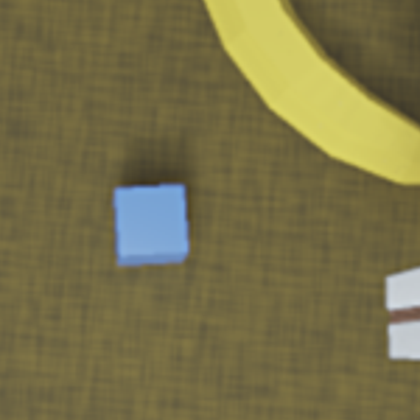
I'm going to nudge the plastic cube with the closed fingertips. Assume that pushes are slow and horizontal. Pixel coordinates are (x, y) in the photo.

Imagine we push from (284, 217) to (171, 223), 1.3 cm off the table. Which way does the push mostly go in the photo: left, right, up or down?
left

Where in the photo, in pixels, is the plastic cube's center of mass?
(149, 226)

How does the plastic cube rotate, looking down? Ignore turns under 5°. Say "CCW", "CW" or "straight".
straight
